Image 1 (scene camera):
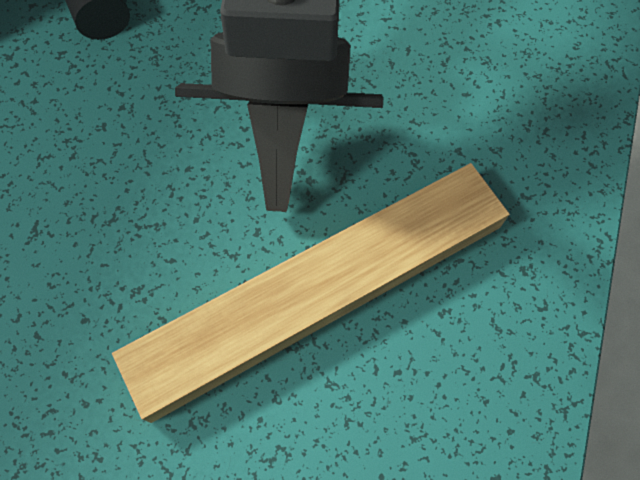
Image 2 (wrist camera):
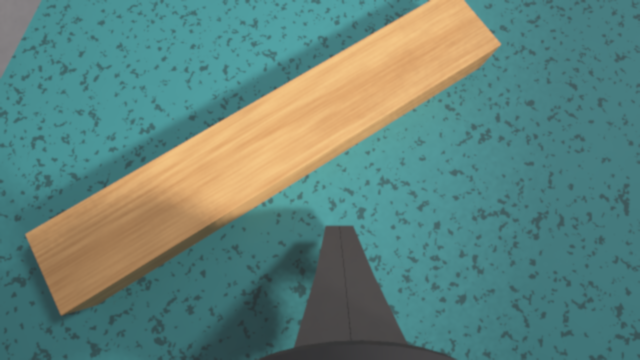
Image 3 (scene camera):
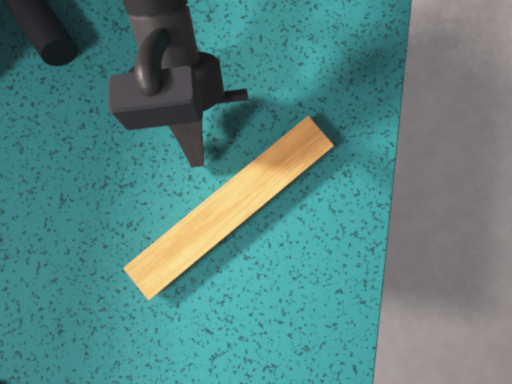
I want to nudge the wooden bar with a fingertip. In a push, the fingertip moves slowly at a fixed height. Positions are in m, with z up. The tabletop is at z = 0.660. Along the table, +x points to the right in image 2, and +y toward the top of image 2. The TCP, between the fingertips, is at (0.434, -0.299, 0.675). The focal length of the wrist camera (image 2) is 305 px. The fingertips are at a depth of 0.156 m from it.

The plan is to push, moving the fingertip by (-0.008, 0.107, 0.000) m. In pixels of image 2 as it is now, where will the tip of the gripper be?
(323, 46)

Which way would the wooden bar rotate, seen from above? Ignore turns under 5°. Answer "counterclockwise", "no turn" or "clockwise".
counterclockwise
